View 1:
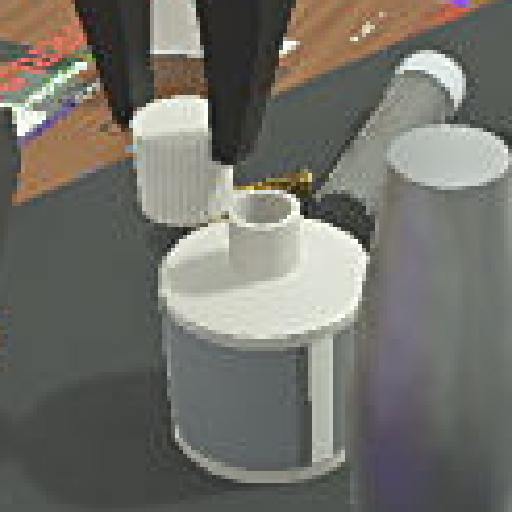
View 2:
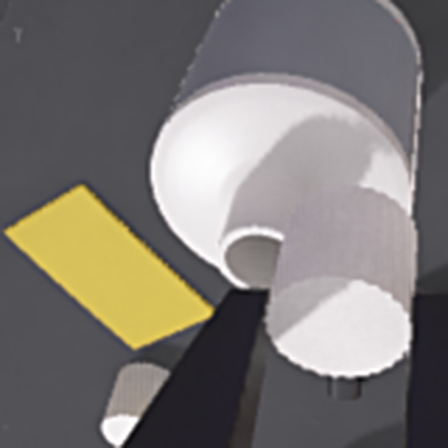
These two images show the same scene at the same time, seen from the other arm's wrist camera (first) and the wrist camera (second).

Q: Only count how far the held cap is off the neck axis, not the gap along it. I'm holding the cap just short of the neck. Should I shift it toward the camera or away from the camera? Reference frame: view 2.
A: I should shift it away from the camera.

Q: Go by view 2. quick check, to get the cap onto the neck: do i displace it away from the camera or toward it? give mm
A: away from the camera, 10.1 mm

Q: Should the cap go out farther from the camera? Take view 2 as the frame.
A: Yes

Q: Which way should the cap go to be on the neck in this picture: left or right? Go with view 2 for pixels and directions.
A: left
